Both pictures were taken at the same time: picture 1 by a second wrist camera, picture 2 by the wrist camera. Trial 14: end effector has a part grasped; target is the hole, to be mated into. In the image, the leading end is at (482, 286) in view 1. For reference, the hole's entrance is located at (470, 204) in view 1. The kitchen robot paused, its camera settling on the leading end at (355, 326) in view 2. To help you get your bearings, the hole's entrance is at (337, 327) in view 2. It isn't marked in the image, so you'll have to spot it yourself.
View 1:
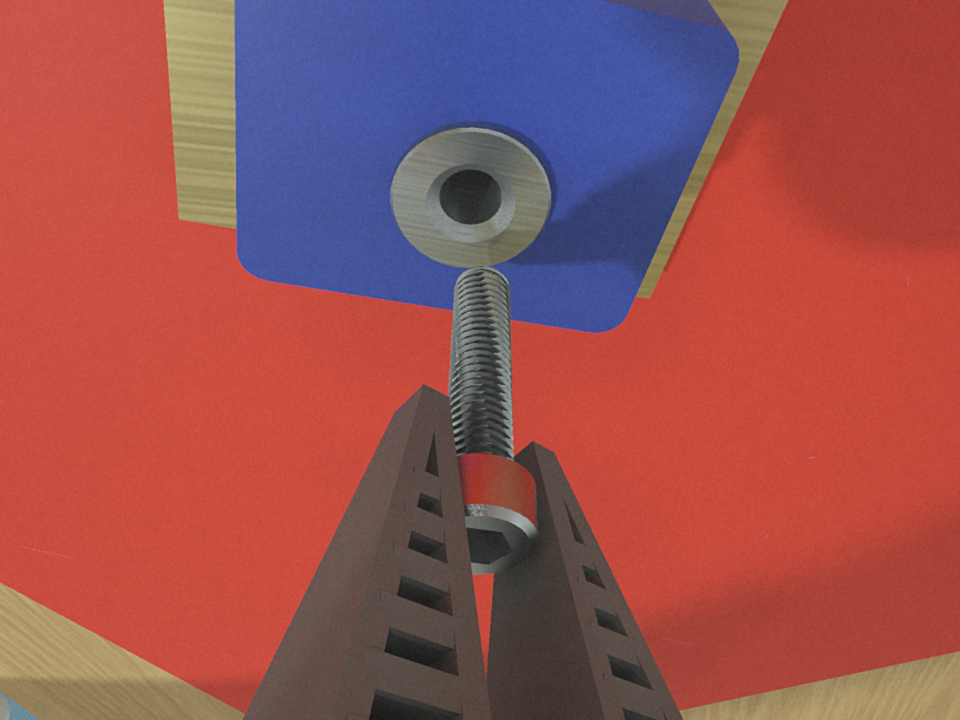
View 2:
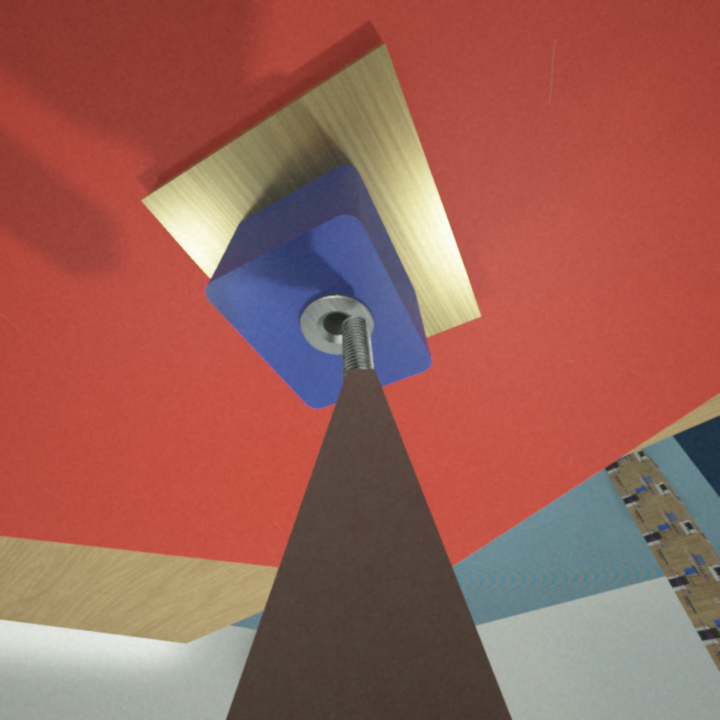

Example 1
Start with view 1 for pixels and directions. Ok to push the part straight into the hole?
No. Move the part 1.6 mm left and 8.6 mm closer to the camera. Then guide it straight in.
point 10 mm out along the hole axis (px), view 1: (470, 244)
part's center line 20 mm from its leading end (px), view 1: (480, 387)
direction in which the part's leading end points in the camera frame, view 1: [0.01, -0.69, 0.72]
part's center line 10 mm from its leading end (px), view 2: (356, 349)
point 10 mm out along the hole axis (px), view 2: (336, 348)
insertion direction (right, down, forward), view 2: [-0.03, -0.68, 0.73]
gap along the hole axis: 8.0 mm
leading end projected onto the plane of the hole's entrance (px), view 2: (355, 310)
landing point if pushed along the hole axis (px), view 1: (481, 254)
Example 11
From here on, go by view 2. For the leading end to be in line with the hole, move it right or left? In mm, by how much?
5.5 mm left
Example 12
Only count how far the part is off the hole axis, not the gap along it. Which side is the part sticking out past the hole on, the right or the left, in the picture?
right
